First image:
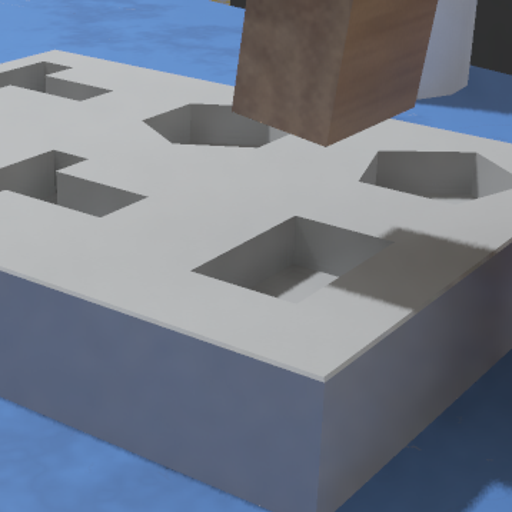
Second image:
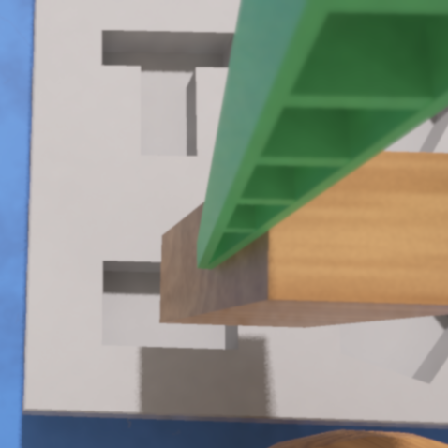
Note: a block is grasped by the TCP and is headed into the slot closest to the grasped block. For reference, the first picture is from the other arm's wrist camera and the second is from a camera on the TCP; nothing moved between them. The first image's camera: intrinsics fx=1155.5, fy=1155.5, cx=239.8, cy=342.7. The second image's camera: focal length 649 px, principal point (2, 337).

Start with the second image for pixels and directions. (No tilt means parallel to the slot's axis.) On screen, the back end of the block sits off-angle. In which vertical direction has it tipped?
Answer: Down
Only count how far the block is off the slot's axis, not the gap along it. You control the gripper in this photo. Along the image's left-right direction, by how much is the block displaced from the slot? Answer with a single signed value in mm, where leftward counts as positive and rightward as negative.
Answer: -8.7 mm
